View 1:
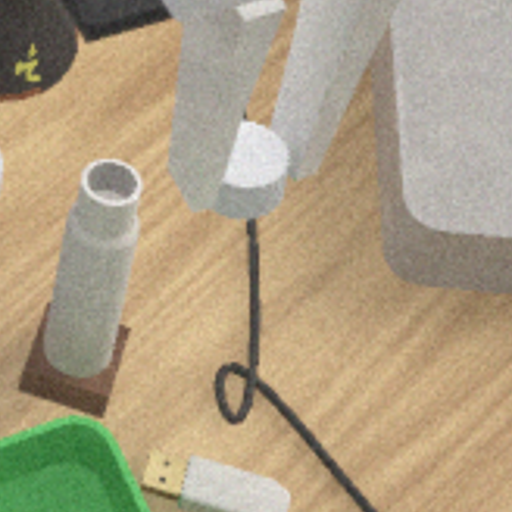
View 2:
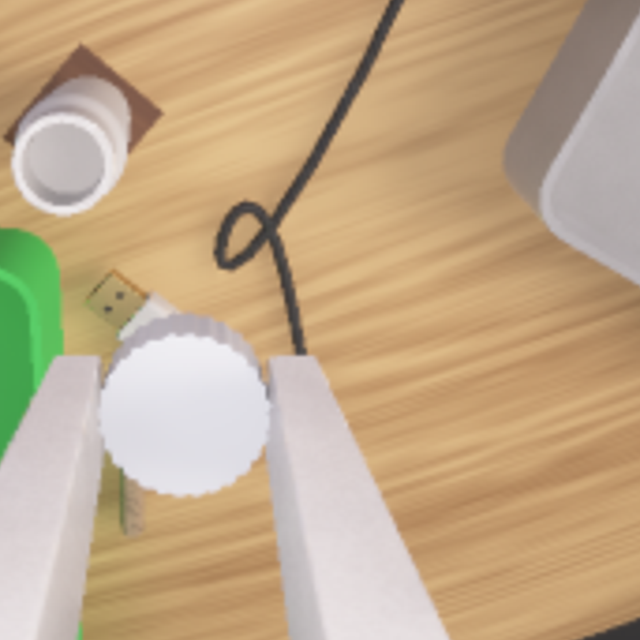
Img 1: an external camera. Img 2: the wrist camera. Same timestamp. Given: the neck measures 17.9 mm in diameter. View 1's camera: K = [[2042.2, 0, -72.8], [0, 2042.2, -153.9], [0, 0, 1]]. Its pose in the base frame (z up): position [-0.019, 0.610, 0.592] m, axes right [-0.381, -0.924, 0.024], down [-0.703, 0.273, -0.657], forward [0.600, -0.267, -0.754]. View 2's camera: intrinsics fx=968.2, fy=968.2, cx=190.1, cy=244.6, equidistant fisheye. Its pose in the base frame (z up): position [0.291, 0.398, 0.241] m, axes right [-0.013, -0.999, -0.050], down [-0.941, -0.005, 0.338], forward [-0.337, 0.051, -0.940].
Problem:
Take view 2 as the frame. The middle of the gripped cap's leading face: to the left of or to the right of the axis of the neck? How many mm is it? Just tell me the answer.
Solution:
20 mm right
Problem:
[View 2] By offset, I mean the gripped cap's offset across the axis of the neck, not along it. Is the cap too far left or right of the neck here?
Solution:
right
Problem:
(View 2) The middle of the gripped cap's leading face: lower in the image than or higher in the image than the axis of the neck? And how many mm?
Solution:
31 mm lower
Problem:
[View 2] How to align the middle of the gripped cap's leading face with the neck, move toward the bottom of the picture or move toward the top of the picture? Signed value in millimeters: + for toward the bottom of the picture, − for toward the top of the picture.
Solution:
-31
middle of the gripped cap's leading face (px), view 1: (238, 185)
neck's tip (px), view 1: (111, 181)
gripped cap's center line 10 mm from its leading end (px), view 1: (242, 160)
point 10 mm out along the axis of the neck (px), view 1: (116, 158)
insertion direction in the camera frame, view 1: [-0.07, 0.76, 0.65]
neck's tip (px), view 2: (62, 164)
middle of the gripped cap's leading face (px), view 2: (184, 389)
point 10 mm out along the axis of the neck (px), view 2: (57, 173)
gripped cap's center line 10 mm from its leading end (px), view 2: (184, 411)
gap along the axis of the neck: 26 mm
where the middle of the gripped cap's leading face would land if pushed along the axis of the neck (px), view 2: (178, 336)
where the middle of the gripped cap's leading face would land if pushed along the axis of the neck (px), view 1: (222, 245)
